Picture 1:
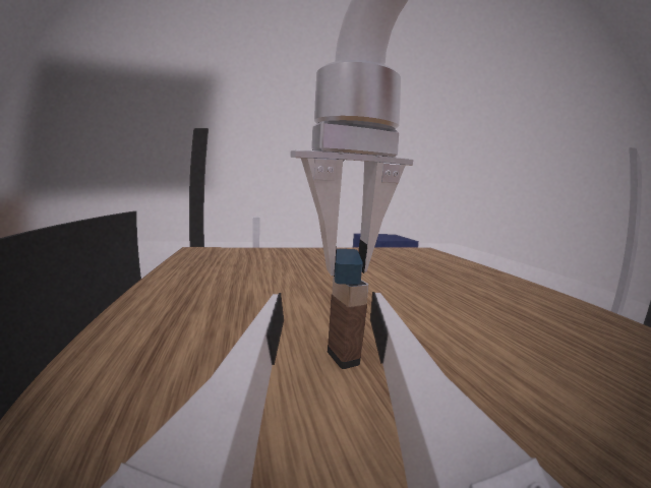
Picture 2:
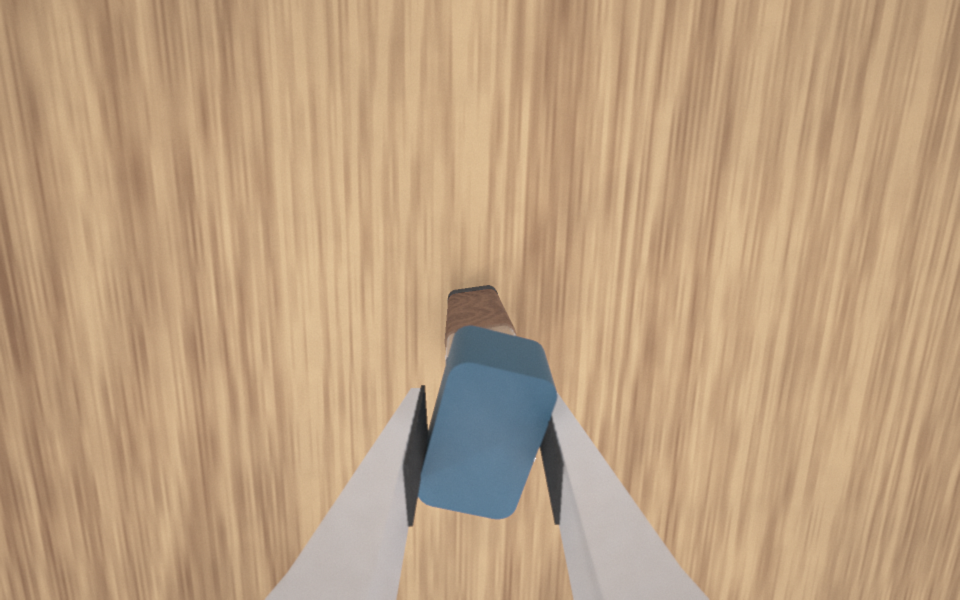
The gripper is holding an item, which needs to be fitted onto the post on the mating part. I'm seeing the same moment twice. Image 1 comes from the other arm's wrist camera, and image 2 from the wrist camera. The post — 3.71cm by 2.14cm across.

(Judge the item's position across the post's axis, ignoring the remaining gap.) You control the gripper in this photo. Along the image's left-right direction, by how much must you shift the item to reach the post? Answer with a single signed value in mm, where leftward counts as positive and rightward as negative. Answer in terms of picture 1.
-4 mm
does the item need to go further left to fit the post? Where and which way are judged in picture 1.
no
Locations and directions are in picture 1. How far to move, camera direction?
4 mm toward the camera.
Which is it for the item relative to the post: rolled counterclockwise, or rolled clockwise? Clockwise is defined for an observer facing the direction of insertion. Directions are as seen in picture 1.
Clockwise
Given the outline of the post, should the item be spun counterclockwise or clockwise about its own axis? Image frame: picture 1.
Counterclockwise
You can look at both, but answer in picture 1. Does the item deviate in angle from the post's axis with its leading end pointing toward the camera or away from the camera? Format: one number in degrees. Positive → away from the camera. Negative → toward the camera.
+9
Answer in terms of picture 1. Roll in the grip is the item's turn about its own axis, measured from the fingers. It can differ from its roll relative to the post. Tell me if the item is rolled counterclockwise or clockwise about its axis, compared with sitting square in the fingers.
Clockwise
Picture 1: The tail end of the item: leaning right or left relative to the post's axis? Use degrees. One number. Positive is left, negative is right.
-1
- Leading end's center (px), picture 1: (346, 274)
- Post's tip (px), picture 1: (350, 280)
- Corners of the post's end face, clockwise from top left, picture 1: (331, 275), (350, 273), (370, 284), (350, 287)
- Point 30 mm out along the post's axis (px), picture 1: (352, 249)
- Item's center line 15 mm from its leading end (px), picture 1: (347, 260)
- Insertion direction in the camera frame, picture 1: [-0.05, 0.98, 0.17]
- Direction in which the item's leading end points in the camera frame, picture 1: [-0.05, 0.94, 0.33]
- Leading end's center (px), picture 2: (483, 398)
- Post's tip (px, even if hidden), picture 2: (491, 411)
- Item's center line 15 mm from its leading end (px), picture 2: (483, 433)
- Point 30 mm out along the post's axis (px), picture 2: (503, 474)
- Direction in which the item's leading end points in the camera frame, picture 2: [0.00, -0.35, 0.94]
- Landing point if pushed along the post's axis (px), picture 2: (482, 392)
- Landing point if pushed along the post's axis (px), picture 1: (345, 278)
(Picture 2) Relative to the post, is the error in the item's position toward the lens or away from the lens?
Toward the lens
